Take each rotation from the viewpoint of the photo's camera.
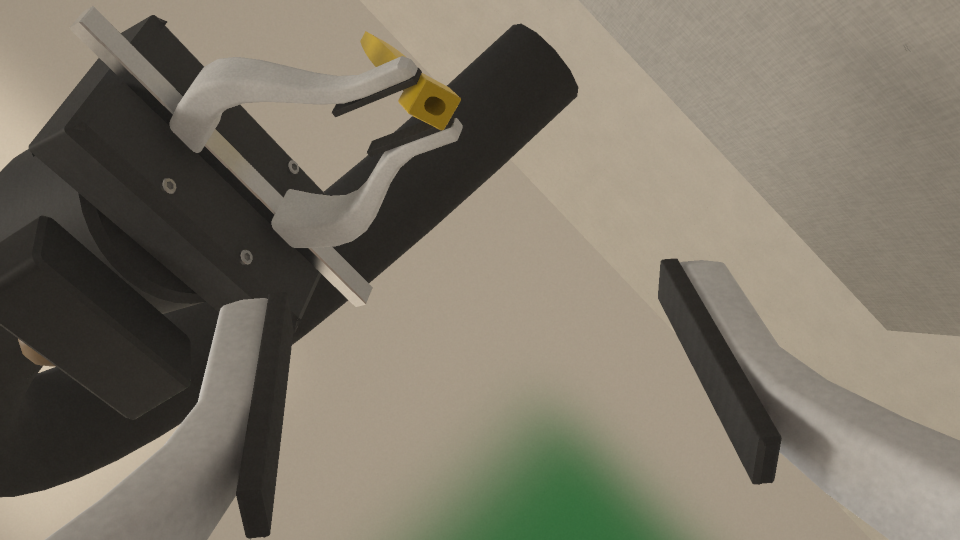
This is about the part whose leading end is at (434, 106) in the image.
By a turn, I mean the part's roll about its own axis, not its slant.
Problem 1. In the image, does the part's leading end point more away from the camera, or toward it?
toward
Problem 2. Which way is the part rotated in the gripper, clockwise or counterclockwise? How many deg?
counterclockwise, 22.0°
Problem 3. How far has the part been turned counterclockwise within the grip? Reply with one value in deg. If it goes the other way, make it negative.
22.0
